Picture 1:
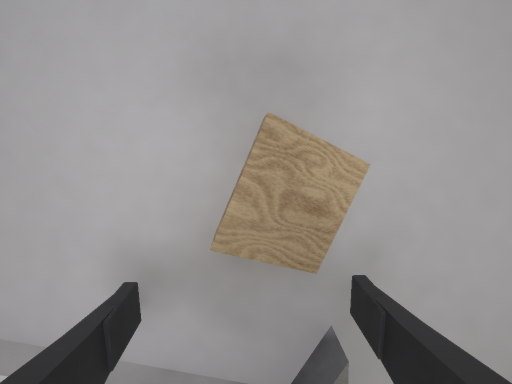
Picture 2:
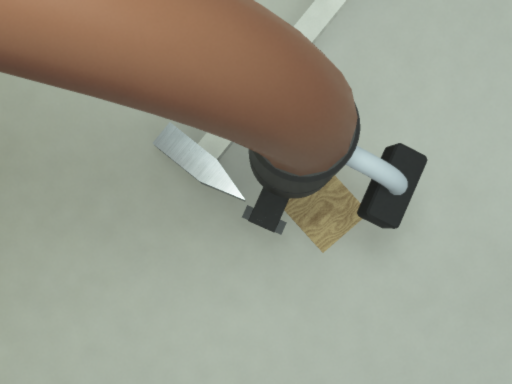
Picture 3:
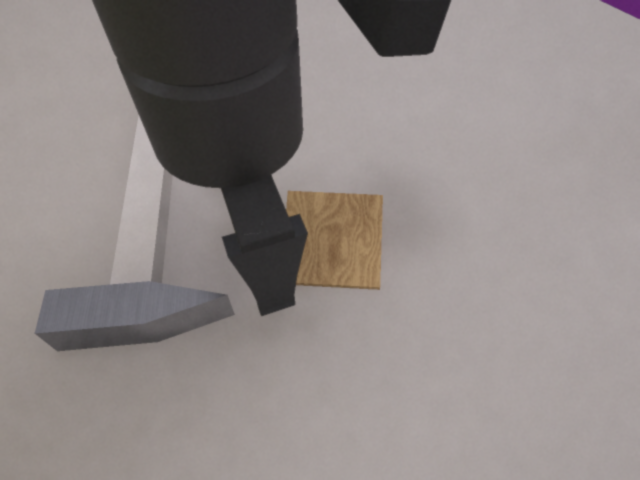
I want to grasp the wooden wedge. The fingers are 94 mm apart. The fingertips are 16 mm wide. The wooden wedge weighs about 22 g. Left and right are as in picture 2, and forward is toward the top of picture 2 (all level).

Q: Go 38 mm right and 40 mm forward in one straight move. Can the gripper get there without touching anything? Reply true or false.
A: false
